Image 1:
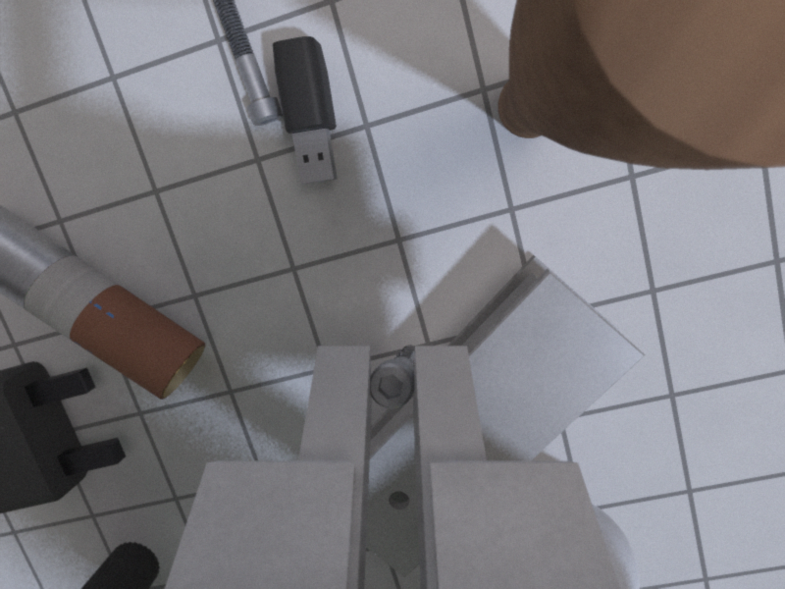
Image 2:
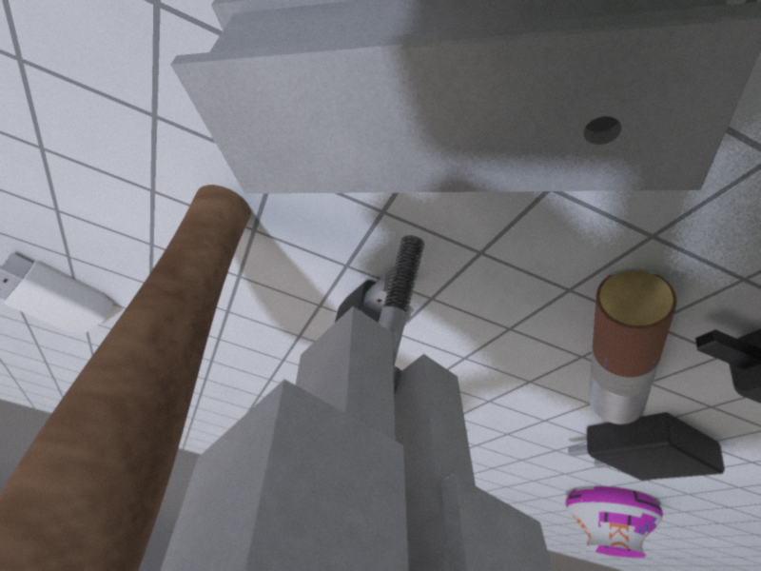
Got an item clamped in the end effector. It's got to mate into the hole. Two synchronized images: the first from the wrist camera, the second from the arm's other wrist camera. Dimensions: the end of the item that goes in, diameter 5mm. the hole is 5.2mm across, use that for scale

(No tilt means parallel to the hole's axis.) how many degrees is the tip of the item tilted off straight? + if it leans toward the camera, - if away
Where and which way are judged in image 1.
-10°
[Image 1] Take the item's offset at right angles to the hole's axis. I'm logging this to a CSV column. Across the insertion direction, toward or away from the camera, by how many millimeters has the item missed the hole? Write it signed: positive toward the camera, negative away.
39
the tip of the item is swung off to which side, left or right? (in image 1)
right
